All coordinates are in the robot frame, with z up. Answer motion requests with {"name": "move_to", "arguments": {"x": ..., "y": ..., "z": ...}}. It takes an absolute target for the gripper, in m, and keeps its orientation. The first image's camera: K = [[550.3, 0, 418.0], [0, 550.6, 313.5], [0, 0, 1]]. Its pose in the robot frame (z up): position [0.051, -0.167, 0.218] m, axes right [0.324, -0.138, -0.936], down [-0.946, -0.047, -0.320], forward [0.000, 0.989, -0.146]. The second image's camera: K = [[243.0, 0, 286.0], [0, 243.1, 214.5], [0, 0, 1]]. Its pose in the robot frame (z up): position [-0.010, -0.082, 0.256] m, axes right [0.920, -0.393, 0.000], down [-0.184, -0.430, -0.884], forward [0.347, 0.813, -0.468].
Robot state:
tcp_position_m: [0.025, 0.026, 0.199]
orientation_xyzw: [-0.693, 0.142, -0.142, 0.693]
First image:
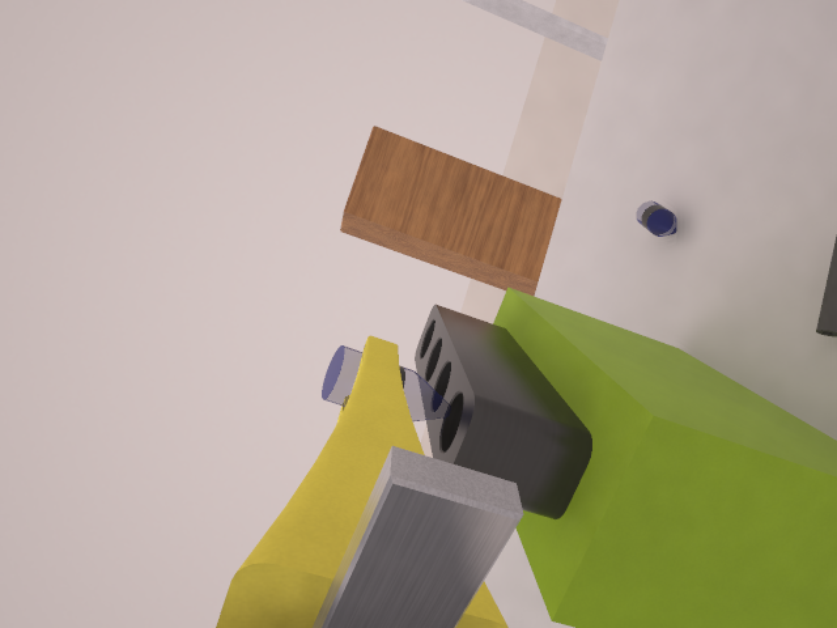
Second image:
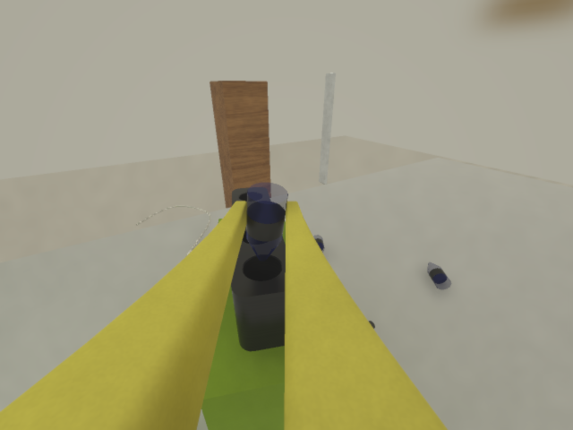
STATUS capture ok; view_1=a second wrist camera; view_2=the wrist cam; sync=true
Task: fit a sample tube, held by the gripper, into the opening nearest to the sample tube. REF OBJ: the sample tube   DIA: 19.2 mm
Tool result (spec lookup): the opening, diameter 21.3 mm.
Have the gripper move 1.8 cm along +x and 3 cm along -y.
{"name": "move_to", "arguments": {"x": 0.043, "y": -0.004, "z": 0.199}}
